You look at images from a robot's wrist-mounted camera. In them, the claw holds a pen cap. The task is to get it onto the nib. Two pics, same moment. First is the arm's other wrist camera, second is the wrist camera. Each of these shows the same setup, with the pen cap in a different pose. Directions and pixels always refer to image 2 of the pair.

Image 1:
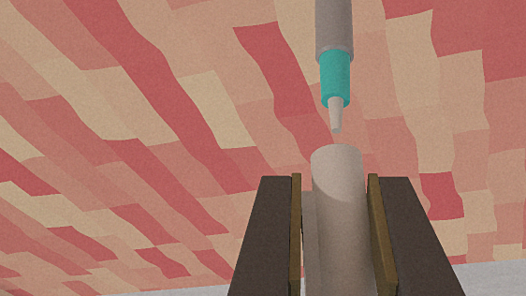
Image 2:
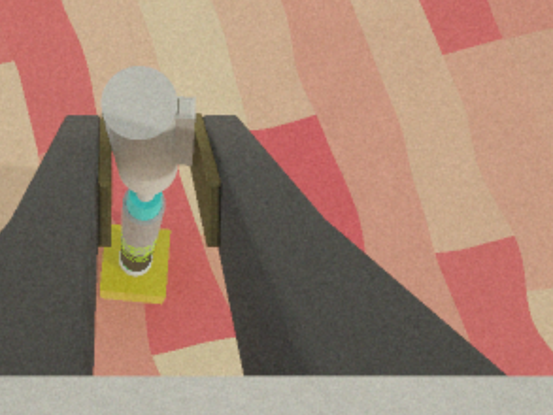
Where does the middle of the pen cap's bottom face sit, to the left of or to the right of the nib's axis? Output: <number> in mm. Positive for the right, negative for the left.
0
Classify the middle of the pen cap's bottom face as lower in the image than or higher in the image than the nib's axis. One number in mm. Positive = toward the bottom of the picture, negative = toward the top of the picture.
-2
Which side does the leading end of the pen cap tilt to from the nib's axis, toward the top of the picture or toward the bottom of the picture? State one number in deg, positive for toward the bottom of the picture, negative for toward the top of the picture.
0.0
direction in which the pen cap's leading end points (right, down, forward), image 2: [0.06, 0.36, 0.93]

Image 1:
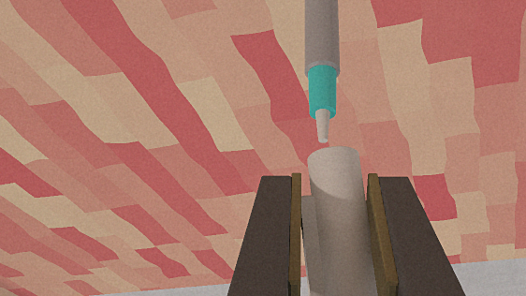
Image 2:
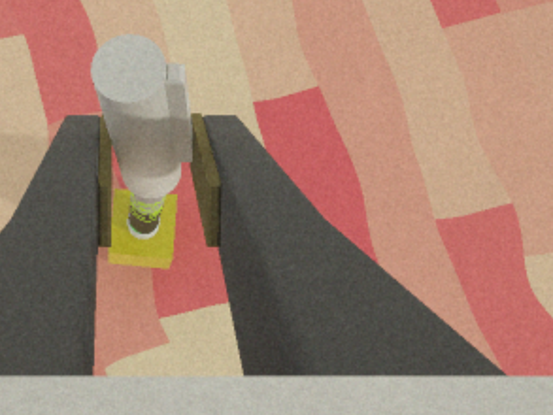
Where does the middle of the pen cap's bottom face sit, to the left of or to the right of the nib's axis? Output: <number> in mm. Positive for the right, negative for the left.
-1
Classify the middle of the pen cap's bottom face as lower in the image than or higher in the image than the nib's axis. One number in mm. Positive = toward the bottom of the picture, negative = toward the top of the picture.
+8
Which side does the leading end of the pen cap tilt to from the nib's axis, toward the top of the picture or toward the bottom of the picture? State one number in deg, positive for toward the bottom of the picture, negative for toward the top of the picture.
+8.2
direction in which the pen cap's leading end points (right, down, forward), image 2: [0.11, 0.49, 0.86]

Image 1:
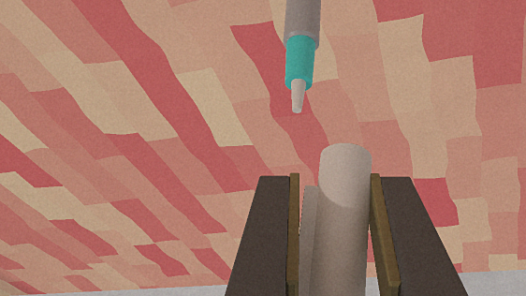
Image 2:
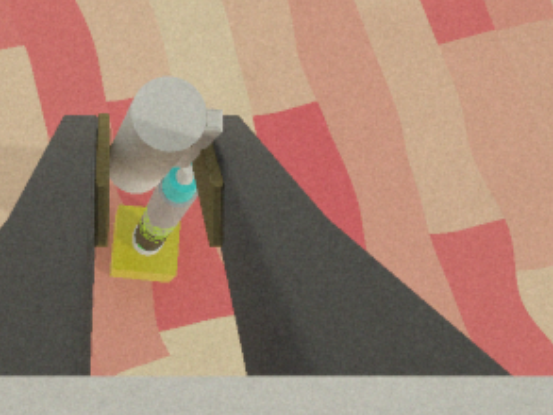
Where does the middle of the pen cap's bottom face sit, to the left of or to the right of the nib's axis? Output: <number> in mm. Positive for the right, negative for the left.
-10
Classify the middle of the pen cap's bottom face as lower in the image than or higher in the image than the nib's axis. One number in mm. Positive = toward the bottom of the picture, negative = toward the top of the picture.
+1
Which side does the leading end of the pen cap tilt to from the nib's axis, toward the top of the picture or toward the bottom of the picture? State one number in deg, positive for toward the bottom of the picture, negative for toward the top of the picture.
-1.4
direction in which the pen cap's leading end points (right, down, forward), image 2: [-0.09, 0.32, 0.94]

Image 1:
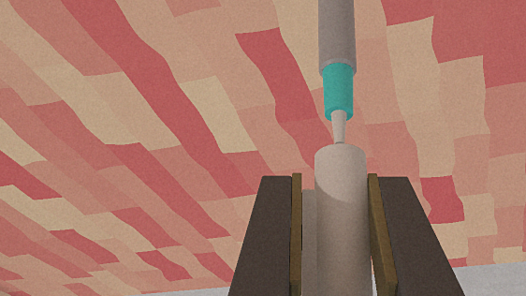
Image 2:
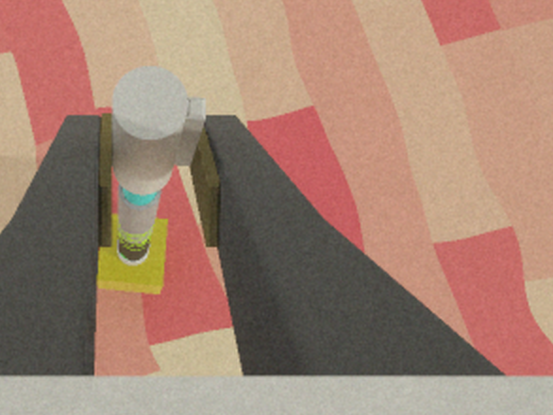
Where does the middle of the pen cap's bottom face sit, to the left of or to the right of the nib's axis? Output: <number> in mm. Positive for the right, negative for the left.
0
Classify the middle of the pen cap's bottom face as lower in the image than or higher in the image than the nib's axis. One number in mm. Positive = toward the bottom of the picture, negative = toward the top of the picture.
0
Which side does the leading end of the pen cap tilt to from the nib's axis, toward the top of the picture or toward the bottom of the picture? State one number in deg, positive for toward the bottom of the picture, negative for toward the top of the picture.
0.0
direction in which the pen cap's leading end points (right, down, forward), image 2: [0.00, 0.37, 0.93]
